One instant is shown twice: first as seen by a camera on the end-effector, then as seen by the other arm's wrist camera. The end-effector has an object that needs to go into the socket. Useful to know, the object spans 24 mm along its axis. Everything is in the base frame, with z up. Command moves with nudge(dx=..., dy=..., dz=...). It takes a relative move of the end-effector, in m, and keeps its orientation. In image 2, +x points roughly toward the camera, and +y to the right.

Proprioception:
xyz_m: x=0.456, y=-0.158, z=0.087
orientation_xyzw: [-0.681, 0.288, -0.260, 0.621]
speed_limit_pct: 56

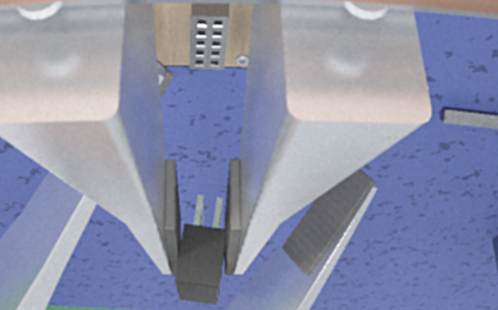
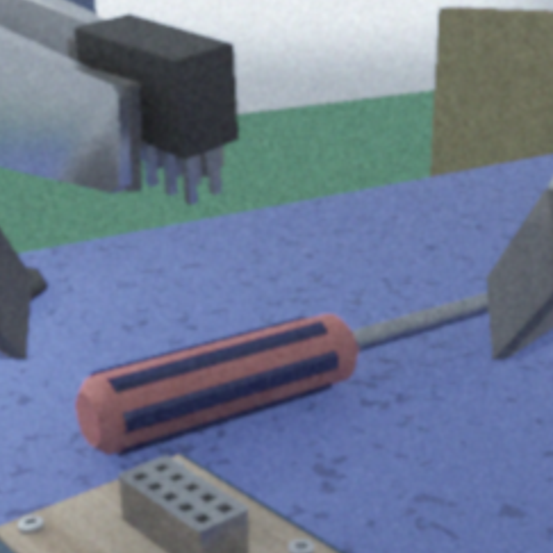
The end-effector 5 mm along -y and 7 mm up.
nudge(dx=0.000, dy=-0.005, dz=0.007)

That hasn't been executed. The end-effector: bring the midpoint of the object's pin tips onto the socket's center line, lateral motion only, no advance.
nudge(dx=0.000, dy=0.000, dz=0.000)
